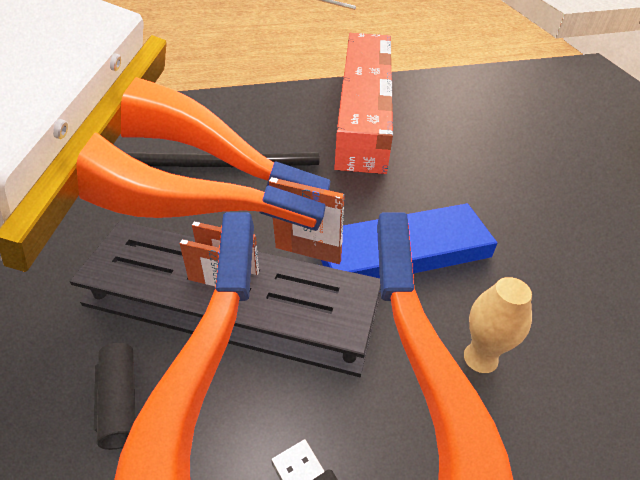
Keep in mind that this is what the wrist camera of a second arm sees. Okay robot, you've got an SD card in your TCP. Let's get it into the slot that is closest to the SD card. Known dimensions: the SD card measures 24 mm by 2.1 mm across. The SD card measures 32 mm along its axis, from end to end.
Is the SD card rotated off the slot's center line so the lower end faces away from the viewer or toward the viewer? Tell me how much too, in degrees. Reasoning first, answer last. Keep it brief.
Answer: If it were straight, the SD card would be seen about 43° from end-on
It's seen about 40° from end-on
Its top leans 43 - 40 = 3° toward the viewer, so its lower end points away from the viewer
So: 3° away
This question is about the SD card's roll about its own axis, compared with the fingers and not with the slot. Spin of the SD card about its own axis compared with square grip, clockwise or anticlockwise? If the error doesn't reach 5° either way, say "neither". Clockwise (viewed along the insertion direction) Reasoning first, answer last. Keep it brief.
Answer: Across its lower end, its midline runs from (276, 246) to (340, 262)
Square in the fingers, that would run from (275, 250) to (341, 258)
So it's rolled about 11° clockwise
So: clockwise
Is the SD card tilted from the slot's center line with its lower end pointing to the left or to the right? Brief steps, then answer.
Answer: Lower end at (308, 254)
30 mm back along its center line: (306, 192)
If it were straight, that would be at (309, 188)
The difference has a component of 3.2 px to the left
At about 3.21 px/mm, that's 3.2 / 3.21 = 1.0 mm
Its top leans asin(1.0 / 30) = 2° that way, so its lower end points to the right
So: right
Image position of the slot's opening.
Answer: (306, 283)
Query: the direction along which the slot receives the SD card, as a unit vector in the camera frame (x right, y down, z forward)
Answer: [-0.03, 0.71, 0.71]
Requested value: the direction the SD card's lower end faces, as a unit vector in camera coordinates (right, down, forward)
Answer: [0.00, 0.67, 0.75]
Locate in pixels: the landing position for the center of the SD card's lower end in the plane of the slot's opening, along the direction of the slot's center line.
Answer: (307, 283)
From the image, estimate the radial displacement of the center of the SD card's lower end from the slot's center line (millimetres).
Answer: 0.3
